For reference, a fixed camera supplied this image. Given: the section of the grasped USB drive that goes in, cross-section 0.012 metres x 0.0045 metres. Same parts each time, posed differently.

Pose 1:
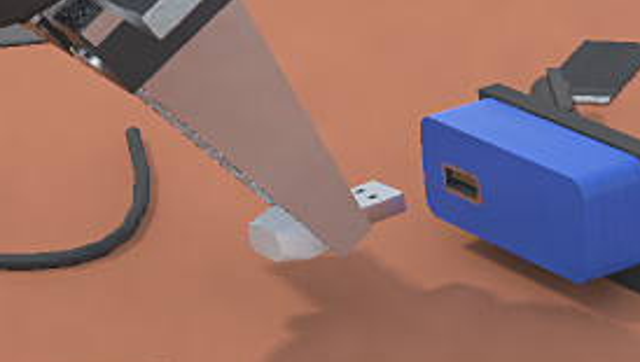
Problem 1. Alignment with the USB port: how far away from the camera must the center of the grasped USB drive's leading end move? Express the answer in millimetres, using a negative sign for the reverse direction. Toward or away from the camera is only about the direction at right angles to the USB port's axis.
3.5
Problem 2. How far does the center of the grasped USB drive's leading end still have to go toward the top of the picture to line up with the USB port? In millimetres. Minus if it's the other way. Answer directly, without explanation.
-2.2
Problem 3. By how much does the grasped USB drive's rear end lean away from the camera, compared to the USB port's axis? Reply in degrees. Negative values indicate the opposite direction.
1
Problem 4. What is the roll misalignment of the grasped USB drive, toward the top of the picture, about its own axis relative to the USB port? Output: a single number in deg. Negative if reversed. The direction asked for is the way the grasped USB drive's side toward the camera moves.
3
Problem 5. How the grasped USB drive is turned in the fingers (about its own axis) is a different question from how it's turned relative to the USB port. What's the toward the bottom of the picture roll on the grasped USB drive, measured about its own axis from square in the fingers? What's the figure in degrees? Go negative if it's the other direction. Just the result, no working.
2
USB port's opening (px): (461, 183)
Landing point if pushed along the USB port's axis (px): (466, 171)
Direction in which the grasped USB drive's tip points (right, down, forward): [0.81, -0.33, 0.48]

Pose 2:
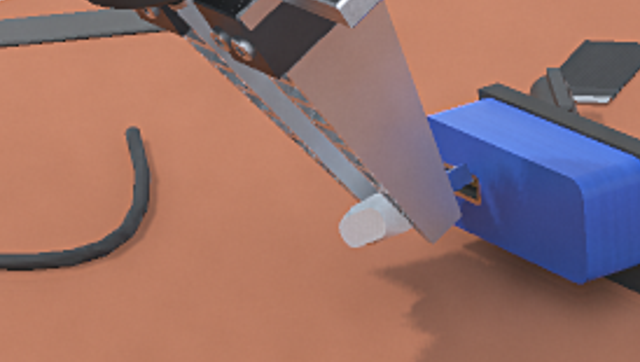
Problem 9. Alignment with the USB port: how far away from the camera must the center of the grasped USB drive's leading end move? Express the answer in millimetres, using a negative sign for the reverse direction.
0.7
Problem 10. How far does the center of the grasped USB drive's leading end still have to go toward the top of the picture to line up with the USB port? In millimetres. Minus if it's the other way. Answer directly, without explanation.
-1.6
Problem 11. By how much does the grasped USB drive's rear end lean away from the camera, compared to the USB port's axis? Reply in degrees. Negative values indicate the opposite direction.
-18
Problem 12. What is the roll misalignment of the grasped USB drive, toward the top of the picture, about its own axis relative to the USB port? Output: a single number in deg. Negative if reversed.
27
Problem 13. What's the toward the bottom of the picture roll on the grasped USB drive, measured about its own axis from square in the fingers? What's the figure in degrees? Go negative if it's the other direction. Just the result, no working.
-27
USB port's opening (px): (461, 183)
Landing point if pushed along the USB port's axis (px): (461, 176)
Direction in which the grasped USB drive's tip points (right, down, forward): [0.58, -0.36, 0.73]

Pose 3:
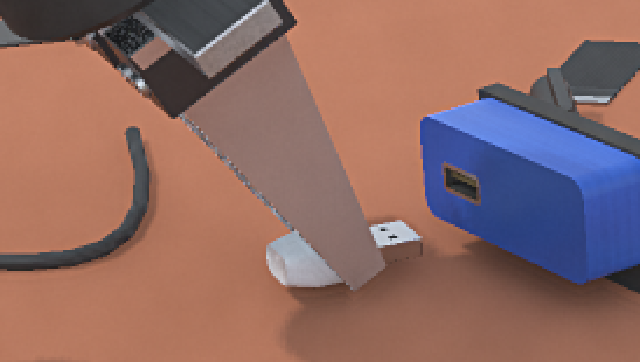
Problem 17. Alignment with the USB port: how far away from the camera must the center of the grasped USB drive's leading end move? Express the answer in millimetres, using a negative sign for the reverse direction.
-11.6
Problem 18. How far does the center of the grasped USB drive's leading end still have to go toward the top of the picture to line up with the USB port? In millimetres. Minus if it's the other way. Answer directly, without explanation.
8.1
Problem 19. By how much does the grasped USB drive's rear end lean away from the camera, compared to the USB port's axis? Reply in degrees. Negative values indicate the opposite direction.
10
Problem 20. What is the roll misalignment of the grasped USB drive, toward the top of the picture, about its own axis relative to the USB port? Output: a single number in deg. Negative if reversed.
-1
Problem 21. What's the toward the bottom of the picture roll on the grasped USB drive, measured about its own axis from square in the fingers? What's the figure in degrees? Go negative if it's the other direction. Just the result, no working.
1
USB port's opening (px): (461, 183)
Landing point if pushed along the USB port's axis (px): (447, 226)
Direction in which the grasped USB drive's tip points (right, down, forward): [0.92, -0.20, 0.35]

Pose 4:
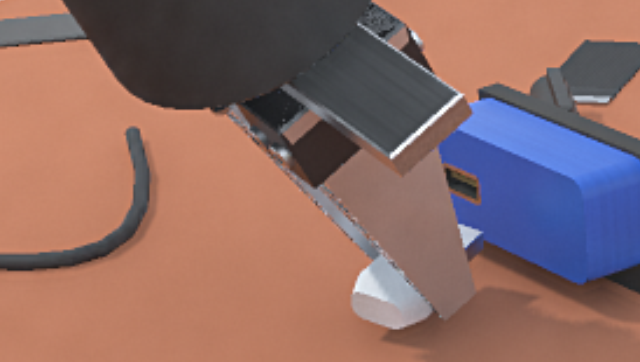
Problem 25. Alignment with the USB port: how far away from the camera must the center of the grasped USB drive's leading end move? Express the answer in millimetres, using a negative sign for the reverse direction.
9.6
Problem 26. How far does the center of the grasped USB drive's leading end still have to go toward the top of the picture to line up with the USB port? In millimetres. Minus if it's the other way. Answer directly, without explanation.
10.0
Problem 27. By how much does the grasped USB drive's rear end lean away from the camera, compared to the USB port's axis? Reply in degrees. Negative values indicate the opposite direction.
-14
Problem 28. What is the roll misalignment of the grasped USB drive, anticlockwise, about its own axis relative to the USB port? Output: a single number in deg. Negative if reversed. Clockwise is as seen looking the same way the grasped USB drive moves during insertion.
-10
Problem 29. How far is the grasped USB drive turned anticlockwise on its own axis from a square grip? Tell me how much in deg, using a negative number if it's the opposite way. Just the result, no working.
-2
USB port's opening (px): (461, 183)
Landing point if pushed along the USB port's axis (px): (497, 220)
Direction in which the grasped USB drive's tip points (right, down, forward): [0.54, -0.54, 0.65]

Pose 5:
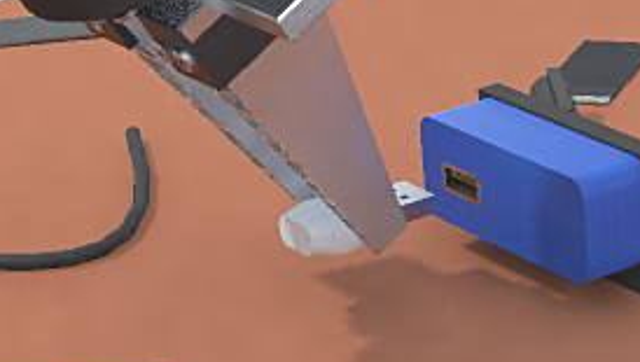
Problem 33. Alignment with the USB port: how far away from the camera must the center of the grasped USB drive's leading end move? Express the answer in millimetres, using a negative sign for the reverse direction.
0.0
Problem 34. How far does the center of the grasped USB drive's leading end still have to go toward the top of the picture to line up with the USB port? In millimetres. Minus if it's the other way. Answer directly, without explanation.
0.0
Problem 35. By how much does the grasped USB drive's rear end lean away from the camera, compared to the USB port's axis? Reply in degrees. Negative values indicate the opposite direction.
0
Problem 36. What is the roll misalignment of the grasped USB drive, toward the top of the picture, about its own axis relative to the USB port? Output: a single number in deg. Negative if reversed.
0
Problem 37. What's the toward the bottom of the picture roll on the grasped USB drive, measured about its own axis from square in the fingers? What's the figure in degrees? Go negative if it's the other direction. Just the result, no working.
0
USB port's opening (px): (461, 183)
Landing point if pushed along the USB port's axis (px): (461, 183)
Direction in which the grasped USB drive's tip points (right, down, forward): [0.82, -0.29, 0.50]
